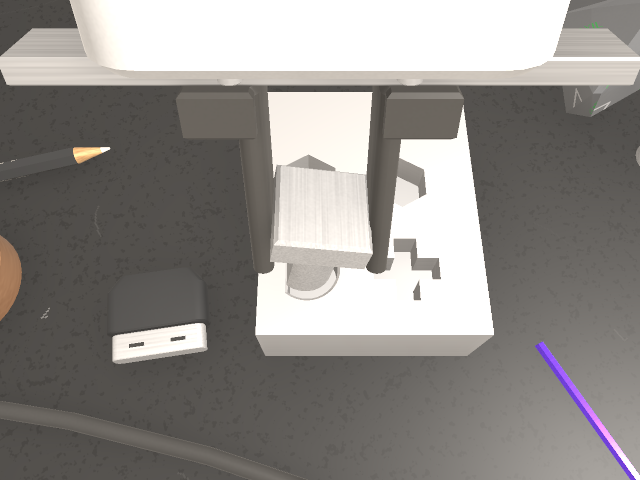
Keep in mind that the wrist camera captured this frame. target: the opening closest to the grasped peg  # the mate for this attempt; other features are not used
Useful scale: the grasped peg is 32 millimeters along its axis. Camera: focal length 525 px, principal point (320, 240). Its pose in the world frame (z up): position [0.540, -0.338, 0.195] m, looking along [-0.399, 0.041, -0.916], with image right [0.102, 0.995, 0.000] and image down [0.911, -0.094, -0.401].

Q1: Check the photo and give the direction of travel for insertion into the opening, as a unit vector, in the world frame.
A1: [0.00, 0.00, -1.00]
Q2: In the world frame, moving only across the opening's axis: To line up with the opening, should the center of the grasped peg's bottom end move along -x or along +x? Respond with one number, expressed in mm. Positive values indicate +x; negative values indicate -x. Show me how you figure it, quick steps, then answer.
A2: Move right ≈ 1.1 mm, along [0.02, 1.00, 0.00]
Move farther from the camera ≈ 3.4 mm, along [-1.00, 0.02, 0.00]
x: 1.1 × 0.02 + 3.4 × -1.0 = -3.4 mm
Final answer: -3.4
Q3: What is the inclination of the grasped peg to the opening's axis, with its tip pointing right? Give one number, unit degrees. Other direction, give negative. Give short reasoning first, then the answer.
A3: Tip at (303, 264)
30 mm back along its center line: (322, 209)
If it were straight, that would be at (300, 222)
The difference has a component of 23.5 px right
At about 3.95 px/mm, that's 23.5 / 3.95 = 5.9 mm
Its top leans asin(5.9 / 30) = 11° that way, so its tip points left
Final answer: -11
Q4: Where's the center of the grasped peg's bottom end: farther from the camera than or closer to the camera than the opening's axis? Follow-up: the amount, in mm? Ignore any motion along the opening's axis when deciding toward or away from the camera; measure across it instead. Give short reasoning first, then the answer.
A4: Tip at (303, 264), opening at (307, 268)
Gap along the axis ≈ 12.3 mm
Pushed straight in, it lands at (304, 278)
Its miss has a component of 9.7 px closer to the camera
Scale that way ≈ 2.88 px/mm
Offset = 9.7 / 2.88 = 3.4 mm
Final answer: 3.4 mm closer
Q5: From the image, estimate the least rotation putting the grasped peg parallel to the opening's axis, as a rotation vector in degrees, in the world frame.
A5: [12, 6, 0]
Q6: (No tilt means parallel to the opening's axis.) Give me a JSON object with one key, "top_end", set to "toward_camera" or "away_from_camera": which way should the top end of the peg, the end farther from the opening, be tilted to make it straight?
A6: {"top_end": "toward_camera"}
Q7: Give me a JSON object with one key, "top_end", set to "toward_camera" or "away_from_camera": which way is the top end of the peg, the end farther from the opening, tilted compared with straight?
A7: {"top_end": "away_from_camera"}
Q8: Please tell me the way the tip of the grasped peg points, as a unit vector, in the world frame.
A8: [0.11, -0.20, -0.97]
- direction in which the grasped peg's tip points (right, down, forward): [-0.19, 0.51, 0.84]
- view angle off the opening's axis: 21°
